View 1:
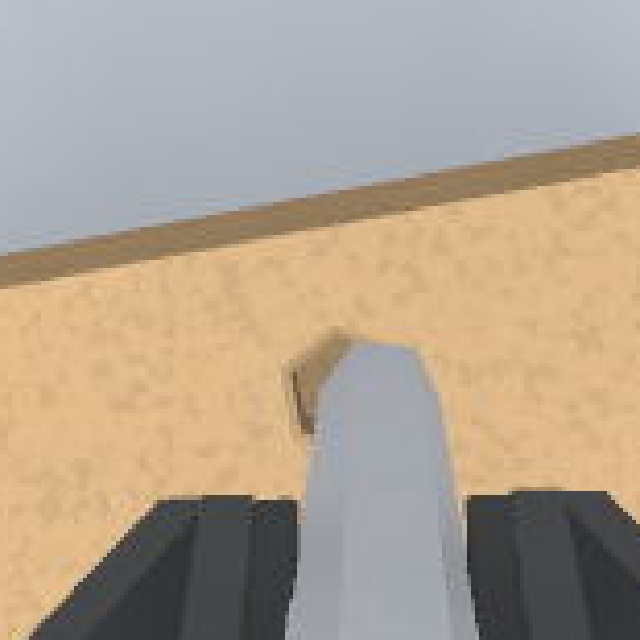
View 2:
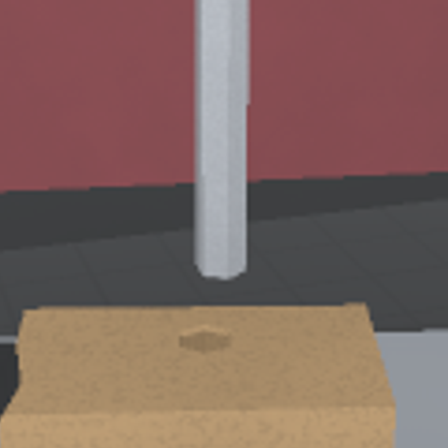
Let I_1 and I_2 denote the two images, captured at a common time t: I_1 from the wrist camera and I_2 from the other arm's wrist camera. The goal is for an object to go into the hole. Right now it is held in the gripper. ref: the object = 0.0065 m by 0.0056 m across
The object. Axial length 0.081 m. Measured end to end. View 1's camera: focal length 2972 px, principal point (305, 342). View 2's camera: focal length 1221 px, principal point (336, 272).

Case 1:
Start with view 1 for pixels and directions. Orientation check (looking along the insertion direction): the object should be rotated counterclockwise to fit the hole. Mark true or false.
False

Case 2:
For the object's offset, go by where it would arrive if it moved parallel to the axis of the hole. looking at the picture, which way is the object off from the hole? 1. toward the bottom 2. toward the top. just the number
2

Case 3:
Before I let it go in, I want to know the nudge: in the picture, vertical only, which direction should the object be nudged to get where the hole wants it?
Down

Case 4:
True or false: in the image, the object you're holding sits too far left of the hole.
False

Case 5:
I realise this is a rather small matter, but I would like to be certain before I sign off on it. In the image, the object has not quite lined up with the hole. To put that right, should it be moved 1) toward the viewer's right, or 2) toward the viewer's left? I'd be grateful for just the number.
2
